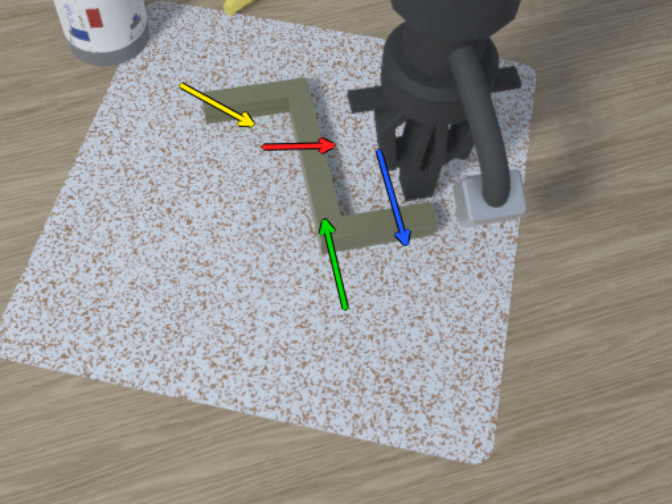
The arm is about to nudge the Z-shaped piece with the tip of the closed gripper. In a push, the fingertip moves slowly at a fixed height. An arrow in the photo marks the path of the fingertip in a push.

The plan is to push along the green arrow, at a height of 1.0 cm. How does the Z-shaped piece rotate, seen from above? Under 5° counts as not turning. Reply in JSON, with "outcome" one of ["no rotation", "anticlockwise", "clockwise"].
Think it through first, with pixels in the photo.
The push goes from (345, 307) to (324, 221).
In the photo, it goes mostly up.
The center of mass is at (313, 161).
The push's line passes through the center of mass.
Pushing up, through the center of mass, slides it with almost no turn.
Answer: {"outcome": "no rotation"}
